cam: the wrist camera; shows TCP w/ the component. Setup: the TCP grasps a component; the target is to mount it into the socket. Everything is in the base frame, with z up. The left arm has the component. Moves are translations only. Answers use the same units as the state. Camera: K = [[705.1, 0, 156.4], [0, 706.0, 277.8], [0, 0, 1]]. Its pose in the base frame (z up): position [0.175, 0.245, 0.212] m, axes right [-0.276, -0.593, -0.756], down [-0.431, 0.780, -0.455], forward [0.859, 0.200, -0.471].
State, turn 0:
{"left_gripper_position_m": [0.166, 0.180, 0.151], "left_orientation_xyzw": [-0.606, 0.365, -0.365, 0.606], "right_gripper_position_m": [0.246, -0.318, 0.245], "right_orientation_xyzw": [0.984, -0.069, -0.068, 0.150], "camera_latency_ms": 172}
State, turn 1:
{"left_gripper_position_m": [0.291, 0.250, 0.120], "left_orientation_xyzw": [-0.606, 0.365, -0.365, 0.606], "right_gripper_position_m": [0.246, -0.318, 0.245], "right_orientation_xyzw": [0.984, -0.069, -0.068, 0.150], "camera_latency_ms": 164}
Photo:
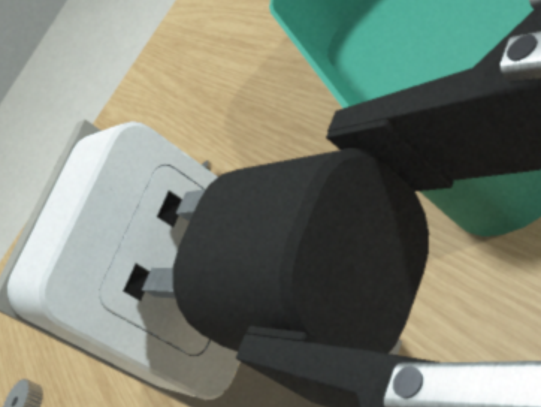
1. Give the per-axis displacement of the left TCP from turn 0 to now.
[0.125, 0.070, -0.031]
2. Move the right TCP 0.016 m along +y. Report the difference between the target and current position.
[0.000, 0.016, 0.000]
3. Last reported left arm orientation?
[-0.606, 0.365, -0.365, 0.606]
